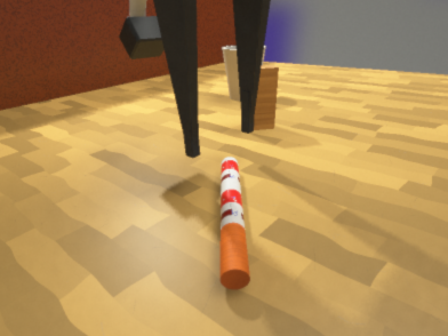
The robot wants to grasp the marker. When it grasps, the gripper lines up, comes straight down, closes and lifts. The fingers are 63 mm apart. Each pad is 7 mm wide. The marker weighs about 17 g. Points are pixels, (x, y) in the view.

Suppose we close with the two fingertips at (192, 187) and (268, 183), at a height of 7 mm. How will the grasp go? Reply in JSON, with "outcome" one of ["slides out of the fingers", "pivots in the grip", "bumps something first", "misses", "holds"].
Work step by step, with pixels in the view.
Way in: clear.
The fingers overlap it by 9 mm from their tips.
Width at the pads: 15 mm
Once gripped, the pads press on it head-on.
Weight: about 17 g
Center of mass: (231, 206), 34 mm horizontally from the middle of where it's gripped
The pads can hold that.
Answer: {"outcome": "holds"}
